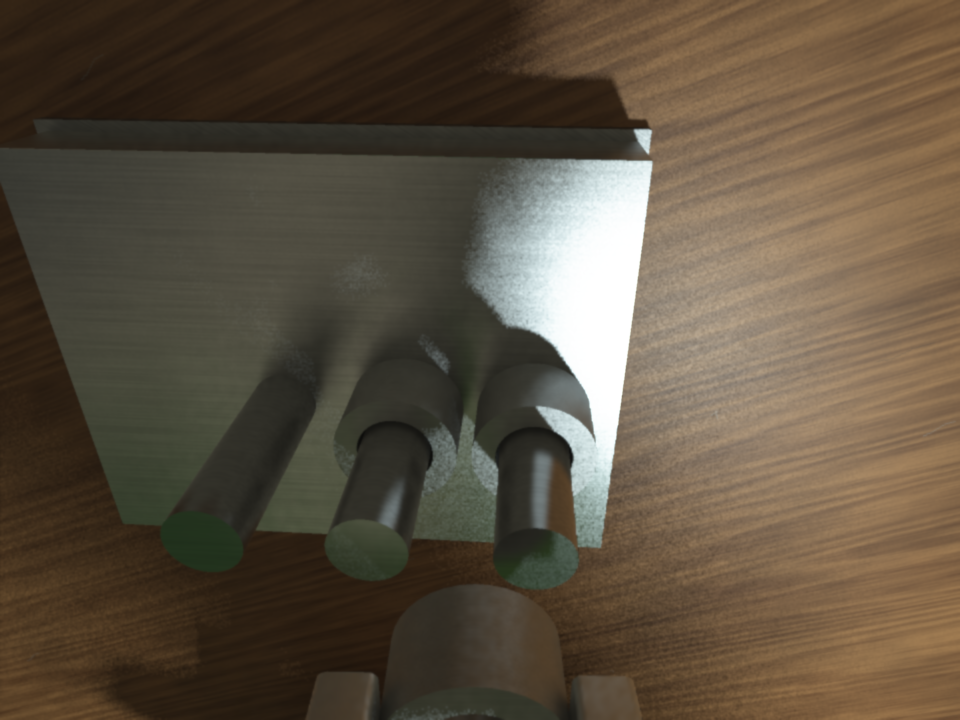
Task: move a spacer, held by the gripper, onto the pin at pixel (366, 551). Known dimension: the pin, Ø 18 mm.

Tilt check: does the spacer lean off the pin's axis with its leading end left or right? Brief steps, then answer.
Leading end at (475, 646)
10 mm back along its center line: (474, 693)
If it were straight, that would be at (471, 695)
The difference has a component of 2.5 px right
At about 5.6 px/mm, that's 2.5 / 5.6 = 0.4 mm
Its tail end leans asin(0.4 / 10) = 2° that way, so its leading end points left
=> left
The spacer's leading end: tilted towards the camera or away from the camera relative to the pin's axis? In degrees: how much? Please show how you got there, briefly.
If it were straight, the spacer would be seen about 54° from end-on
It's seen about 49° from end-on
Its tail end leans 54 - 49 = 5° towards the camera, so its leading end points away from the camera
=> 5° away
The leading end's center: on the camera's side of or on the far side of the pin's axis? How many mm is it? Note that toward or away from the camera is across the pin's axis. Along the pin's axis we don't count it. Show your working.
Leading end at (475, 646), pin at (366, 551)
Gap along the axis ≈ 17.4 mm
Pushed straight on, it lands at (481, 575)
Its miss has a component of 4.9 px away from the camera
Scale that way ≈ 3.3 px/mm
Offset = 4.9 / 3.3 = 1.5 mm
=> 1.5 mm to the far side
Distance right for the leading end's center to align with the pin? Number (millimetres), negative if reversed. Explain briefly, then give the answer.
Leading end at (475, 646), pin at (366, 551)
Gap along the axis ≈ 17.4 mm
Pushed straight on, it lands at (481, 575)
Its miss has a component of 117.2 px right
Scale that way ≈ 4.67 px/mm
Offset = 117.2 / 4.67 = 25.1 mm
=> -25.1
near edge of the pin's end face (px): (370, 520)
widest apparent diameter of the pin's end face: 84 px
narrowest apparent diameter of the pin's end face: 59 px
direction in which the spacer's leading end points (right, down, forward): [0.00, -0.42, 0.91]
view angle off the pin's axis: 48°
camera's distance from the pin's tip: 14.6 cm
